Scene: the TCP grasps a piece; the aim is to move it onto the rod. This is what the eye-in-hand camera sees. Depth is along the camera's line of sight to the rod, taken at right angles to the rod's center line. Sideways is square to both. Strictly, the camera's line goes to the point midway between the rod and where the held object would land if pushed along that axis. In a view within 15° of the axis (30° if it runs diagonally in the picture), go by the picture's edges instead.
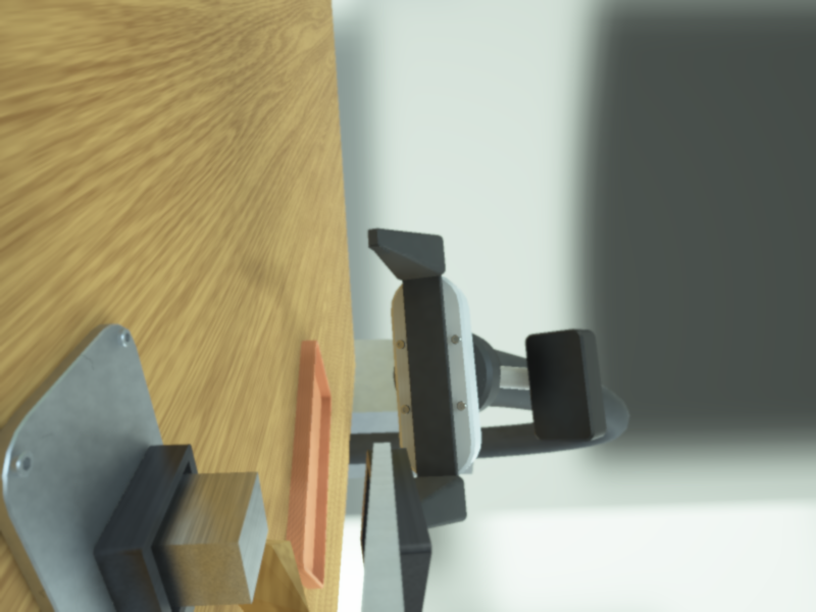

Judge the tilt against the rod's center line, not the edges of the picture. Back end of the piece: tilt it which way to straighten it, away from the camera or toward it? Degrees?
Toward the camera, 10°

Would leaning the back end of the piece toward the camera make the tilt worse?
No

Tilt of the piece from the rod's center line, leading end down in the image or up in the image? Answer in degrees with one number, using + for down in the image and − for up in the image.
+2

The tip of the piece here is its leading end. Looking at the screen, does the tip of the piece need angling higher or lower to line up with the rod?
Higher

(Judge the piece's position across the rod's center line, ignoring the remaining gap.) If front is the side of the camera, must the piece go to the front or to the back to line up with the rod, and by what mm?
To the back, 2 mm.

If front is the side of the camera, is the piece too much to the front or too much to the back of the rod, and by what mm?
Too much to the front, 2 mm.

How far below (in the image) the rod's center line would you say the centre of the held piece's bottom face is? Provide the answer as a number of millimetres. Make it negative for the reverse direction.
+3
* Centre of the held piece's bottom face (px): (370, 544)
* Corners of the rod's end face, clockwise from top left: (257, 471), (268, 529), (251, 603), (238, 542)
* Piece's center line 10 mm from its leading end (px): (410, 541)
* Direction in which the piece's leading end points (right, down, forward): [-0.98, -0.01, -0.20]
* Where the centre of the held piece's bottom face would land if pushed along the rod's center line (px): (251, 549)
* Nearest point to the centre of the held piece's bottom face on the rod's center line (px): (370, 531)
